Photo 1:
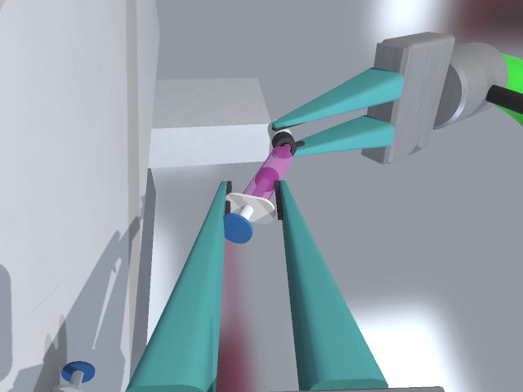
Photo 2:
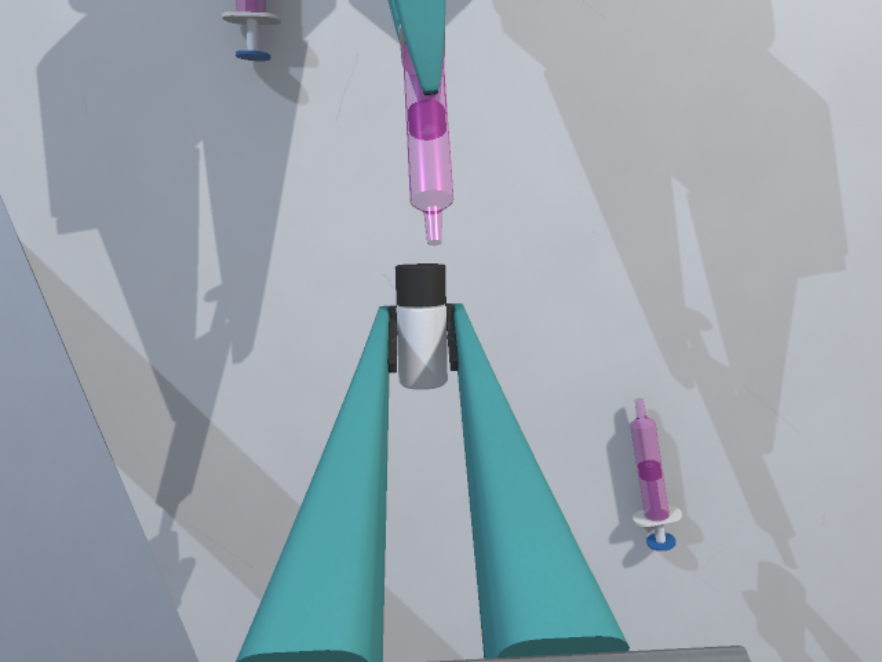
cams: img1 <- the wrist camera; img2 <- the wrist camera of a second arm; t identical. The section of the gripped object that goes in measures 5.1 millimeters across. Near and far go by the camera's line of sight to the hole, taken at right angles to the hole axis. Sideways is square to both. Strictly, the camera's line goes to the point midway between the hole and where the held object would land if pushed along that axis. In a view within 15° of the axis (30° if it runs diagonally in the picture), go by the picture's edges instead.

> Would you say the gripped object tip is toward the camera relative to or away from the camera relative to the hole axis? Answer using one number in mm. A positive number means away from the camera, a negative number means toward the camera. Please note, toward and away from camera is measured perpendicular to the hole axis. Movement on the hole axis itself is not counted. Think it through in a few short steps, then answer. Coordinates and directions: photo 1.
Photo 1: tip at (287, 146), hole at (285, 148)
Photo 2: tip at (434, 242), hole at (420, 264)
Let g be the gap along the axis, d the offset away from photo 1's camera, and s the offset to the right in photo 1
s ≈ 1.7 mm
In photo 1 it looks -0.7 mm out along the axis: 0.45 g + 0.89 d - 0.01 s = -0.7
In photo 2 it looks 5.9 mm out along the axis: 1.0 g - 0.02 d - 0.05 s = 5.9
Solving: g = 5.9 mm, d = -3.8 mm
Answer: -3.8
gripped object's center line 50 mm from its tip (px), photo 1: (259, 190)
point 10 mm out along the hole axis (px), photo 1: (288, 156)
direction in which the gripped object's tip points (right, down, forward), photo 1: [0.33, -0.53, 0.78]
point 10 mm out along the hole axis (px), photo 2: (419, 228)
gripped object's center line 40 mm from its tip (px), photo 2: (426, 117)
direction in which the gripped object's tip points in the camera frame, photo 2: [0.06, 0.96, -0.27]
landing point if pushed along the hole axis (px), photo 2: (435, 264)
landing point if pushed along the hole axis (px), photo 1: (285, 142)
